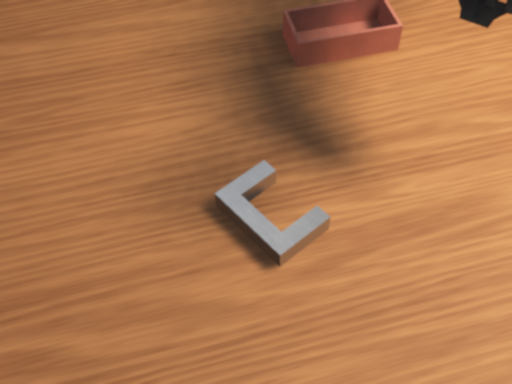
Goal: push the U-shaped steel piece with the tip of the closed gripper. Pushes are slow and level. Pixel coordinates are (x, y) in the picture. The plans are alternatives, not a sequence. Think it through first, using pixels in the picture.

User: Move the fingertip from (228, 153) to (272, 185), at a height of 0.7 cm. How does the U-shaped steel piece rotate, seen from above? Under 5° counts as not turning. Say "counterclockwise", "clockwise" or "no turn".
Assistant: Center of mass: (266, 215)
Looking along the push, its line passes 3.1 cm left of the center of mass.
Pushing on the left turns it clockwise.
Answer: clockwise

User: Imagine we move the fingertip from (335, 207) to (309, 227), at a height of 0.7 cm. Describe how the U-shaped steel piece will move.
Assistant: Center of mass: (266, 215)
Looking along the push, its line passes 3.5 cm left of the center of mass.
Pushing on the left turns it clockwise.
Answer: It slides, and turns clockwise by about 15° (seen from above).

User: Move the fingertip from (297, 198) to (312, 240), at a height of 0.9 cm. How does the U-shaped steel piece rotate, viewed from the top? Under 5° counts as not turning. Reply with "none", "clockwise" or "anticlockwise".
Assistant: Center of mass: (266, 215)
Looking along the push, its line passes 3.4 cm left of the center of mass.
Pushing on the left turns it clockwise.
Answer: clockwise
